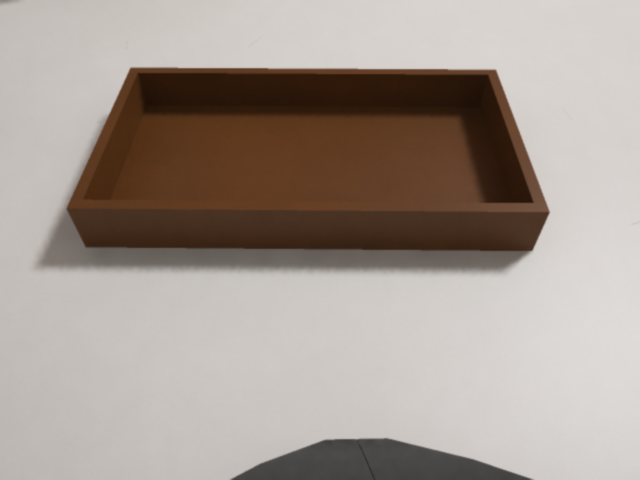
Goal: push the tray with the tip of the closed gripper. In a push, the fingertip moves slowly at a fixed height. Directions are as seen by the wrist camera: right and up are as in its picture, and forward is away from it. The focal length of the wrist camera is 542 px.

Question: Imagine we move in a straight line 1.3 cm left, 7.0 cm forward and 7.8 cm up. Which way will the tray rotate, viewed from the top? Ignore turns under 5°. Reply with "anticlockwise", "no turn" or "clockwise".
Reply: no turn
